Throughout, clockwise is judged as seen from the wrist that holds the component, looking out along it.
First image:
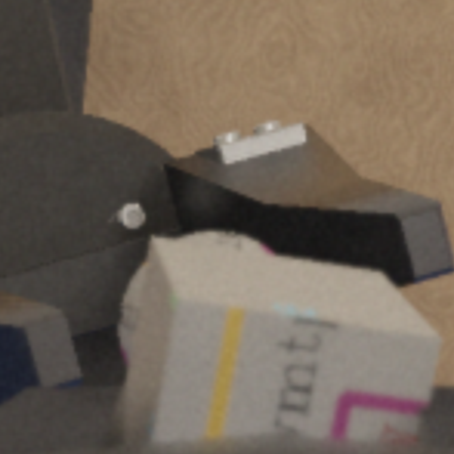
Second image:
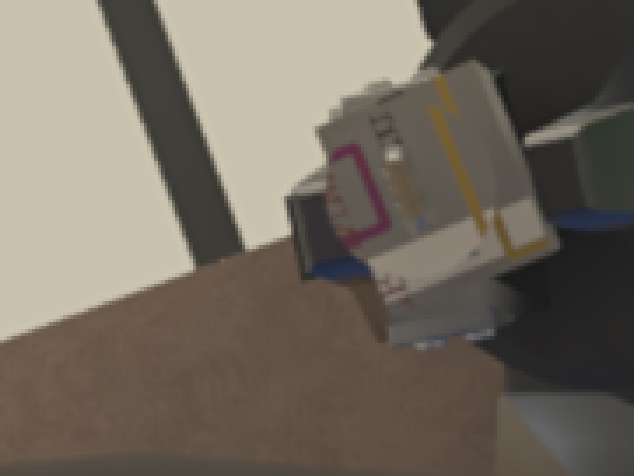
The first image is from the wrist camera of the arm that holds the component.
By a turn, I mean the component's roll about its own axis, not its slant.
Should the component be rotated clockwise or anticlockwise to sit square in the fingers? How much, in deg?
Anticlockwise, 10.7°
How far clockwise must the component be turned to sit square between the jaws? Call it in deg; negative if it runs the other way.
-10.7
